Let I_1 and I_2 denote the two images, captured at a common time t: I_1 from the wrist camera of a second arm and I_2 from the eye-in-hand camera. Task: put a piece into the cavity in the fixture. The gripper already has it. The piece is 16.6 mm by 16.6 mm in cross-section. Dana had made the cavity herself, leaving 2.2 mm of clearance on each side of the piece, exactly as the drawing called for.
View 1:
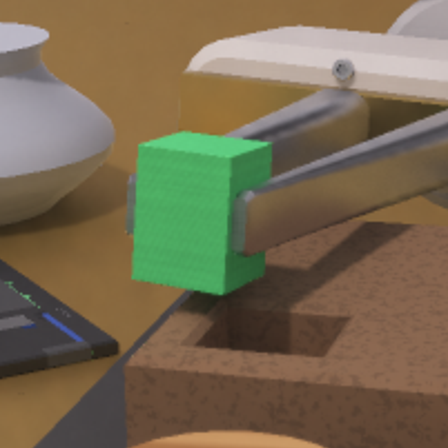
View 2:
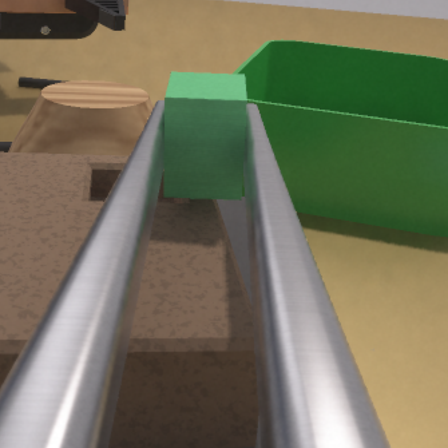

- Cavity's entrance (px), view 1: (271, 326)
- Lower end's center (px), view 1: (198, 277)
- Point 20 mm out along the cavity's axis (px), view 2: (139, 99)
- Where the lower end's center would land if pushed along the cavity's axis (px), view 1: (199, 301)
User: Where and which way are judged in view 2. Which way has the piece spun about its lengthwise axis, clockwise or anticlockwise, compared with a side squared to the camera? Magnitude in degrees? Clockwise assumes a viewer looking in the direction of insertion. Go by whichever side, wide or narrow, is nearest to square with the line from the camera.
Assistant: 0.7° clockwise
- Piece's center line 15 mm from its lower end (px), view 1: (203, 189)
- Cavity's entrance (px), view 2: (135, 181)
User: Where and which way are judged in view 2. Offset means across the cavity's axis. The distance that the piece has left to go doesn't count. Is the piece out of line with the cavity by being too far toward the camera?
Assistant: Yes
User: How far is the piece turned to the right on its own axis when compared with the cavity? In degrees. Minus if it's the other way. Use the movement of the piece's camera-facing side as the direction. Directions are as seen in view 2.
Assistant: -8.2
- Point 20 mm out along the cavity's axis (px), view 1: (269, 206)
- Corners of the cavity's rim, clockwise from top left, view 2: (92, 164), (176, 166), (183, 200), (88, 198)
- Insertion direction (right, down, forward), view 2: [-0.08, 0.96, 0.26]
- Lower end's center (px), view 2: (203, 180)
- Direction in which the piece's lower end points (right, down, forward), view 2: [-0.03, 0.94, 0.35]
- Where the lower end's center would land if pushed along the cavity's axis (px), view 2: (202, 198)
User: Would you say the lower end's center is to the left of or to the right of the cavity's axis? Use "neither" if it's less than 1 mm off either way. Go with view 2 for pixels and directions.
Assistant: Right
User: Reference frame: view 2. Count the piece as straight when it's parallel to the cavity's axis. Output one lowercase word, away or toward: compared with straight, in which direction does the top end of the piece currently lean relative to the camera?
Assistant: toward
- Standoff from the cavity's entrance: 4.3 mm
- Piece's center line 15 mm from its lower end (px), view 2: (205, 118)
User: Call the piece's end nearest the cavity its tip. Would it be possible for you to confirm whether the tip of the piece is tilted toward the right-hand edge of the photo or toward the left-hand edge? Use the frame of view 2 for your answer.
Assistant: It is tilted toward the right-hand edge.
